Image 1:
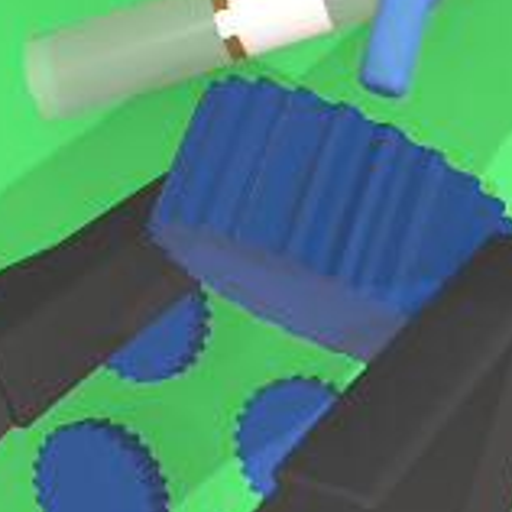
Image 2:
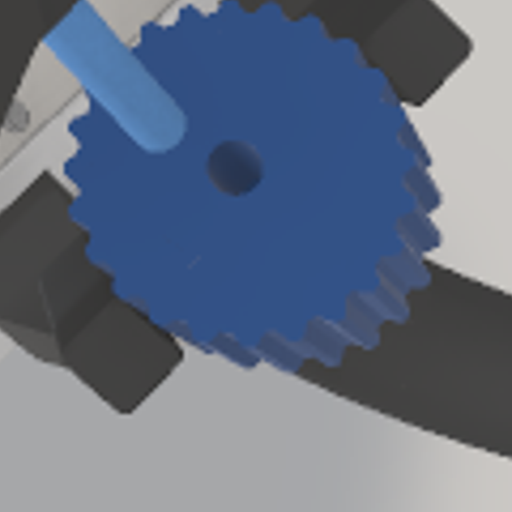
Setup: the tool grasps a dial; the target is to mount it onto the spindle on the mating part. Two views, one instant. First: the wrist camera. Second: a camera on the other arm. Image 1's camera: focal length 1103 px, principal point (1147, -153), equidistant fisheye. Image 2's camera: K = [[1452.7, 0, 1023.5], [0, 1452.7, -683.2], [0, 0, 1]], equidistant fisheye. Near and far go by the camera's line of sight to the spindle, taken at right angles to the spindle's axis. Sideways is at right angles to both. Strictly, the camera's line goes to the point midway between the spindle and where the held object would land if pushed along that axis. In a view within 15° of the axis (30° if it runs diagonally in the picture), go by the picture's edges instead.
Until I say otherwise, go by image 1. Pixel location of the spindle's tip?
(380, 90)
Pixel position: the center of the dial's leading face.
(357, 177)
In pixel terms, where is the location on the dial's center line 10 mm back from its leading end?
(325, 271)
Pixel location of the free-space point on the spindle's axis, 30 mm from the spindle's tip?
(322, 403)
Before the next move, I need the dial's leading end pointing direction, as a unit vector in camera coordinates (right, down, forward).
[-0.01, -0.72, 0.69]
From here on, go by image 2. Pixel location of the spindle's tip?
(162, 129)
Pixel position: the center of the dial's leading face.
(235, 167)
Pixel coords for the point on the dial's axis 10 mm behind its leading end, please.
(263, 196)
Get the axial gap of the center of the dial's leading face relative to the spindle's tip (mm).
8.1
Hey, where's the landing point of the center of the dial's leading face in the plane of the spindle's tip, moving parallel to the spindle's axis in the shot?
(198, 128)
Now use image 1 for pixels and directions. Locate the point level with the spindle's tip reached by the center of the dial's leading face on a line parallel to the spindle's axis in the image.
(376, 98)
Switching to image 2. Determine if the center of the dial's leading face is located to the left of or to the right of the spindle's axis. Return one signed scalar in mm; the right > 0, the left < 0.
2.6
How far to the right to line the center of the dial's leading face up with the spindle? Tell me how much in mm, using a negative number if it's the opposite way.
-2.6
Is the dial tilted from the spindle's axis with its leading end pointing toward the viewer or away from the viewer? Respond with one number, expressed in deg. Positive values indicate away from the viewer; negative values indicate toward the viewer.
-11
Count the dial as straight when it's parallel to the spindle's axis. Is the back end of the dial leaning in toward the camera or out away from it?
away
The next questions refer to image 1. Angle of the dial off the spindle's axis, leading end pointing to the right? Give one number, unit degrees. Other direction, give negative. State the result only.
7
